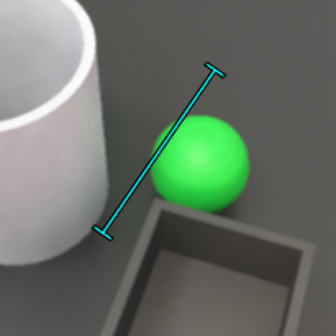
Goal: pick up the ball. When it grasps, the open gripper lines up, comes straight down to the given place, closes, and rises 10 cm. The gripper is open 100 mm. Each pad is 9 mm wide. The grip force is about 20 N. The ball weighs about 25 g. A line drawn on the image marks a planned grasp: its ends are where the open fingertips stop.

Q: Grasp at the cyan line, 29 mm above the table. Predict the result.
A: It slips out as the fingers close.
